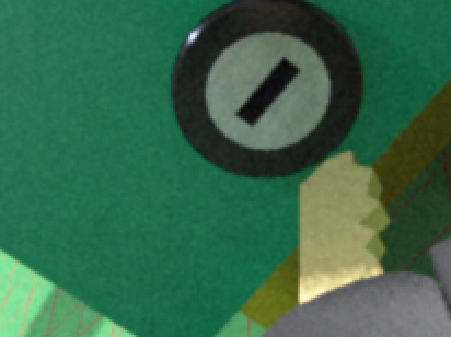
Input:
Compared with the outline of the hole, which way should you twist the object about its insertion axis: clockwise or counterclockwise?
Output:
Twist it counterclockwise.

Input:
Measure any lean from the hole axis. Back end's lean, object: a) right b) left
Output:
b

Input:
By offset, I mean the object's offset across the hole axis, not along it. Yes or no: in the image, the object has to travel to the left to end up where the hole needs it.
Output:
Yes

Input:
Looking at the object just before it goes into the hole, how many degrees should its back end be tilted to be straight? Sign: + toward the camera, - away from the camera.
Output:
+5°

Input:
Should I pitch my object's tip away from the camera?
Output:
Yes.

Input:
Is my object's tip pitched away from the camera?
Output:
No.
